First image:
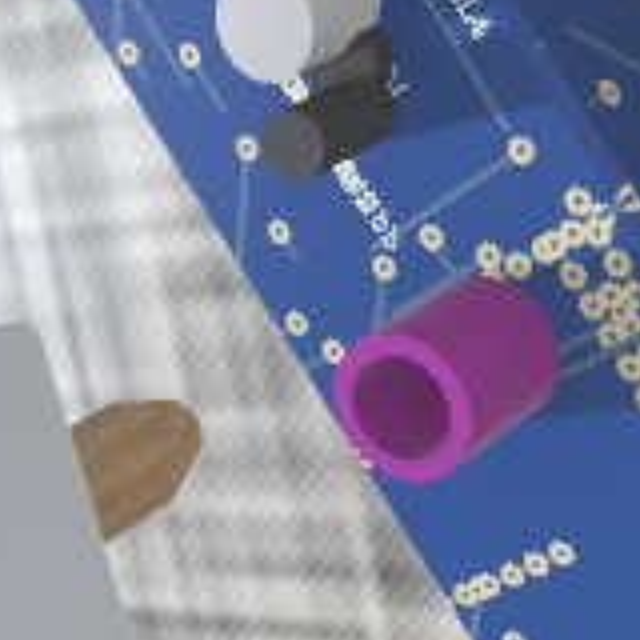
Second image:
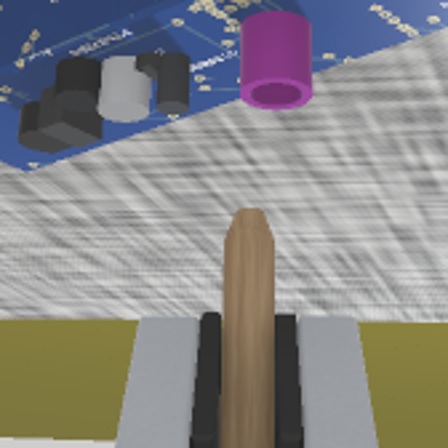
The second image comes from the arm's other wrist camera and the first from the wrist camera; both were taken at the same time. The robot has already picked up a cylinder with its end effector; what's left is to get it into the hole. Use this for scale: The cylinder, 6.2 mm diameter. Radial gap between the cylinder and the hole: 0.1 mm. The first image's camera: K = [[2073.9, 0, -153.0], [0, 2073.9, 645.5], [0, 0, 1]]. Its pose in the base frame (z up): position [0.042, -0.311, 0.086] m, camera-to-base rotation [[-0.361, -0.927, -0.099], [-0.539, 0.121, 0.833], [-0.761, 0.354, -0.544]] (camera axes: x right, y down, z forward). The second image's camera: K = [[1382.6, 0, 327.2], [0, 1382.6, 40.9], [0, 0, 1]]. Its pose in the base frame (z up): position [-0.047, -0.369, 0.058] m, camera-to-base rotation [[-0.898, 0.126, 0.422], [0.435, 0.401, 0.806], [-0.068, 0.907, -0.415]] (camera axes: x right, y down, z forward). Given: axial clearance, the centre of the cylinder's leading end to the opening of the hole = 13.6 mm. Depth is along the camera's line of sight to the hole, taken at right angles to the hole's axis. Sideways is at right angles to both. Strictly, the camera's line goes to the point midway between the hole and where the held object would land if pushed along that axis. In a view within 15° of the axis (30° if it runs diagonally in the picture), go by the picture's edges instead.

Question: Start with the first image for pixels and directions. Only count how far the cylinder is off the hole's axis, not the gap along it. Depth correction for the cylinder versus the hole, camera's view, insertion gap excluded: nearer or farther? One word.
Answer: nearer
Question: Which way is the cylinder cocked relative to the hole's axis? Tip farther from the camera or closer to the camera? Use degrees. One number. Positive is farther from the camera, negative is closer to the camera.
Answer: 0
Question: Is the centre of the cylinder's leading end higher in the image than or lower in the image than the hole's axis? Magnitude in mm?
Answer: 5.8 mm higher
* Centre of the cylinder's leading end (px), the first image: [177, 429]
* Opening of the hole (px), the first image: [400, 408]
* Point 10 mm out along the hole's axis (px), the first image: [296, 478]
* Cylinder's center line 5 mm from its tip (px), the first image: [118, 465]
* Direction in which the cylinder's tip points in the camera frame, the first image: [0.71, -0.44, 0.55]
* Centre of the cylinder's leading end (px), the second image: [249, 212]
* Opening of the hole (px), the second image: [276, 94]
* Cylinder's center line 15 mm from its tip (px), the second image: [248, 332]
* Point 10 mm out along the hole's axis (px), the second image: [275, 169]
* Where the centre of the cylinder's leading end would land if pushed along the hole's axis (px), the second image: [251, 112]
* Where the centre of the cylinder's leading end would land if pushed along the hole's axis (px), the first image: [323, 338]
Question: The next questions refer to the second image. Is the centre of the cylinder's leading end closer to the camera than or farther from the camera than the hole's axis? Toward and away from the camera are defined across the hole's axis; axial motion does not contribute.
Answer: Farther
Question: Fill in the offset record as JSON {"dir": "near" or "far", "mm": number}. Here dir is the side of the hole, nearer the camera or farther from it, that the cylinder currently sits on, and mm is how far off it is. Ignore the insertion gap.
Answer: {"dir": "far", "mm": 5.2}
